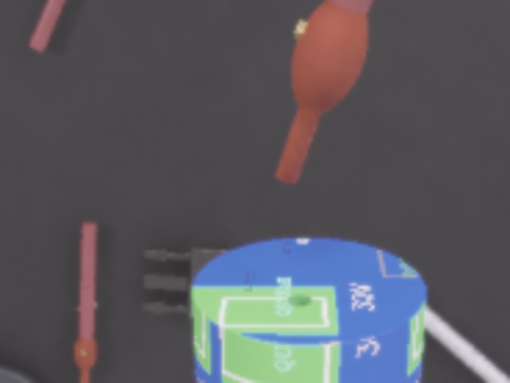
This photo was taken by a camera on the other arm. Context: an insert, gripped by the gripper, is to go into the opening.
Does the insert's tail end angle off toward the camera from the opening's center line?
yes
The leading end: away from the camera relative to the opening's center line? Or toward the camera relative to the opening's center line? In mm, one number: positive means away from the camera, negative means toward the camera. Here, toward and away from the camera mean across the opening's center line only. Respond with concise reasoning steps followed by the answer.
Leading end at (286, 177), opening at (299, 300)
Gap along the axis ≈ 20.2 mm
Pushed straight in, it lands at (286, 287)
Its miss has a component of 12.9 px away from the camera
Scale that way ≈ 2.73 px/mm
Offset = 12.9 / 2.73 = 4.7 mm
Answer: +4.7
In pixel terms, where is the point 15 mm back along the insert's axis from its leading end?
(314, 96)
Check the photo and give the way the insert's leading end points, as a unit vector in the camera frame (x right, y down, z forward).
[-0.29, 0.83, 0.49]
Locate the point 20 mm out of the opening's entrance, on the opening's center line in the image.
(299, 189)
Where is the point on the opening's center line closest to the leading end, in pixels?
(299, 188)
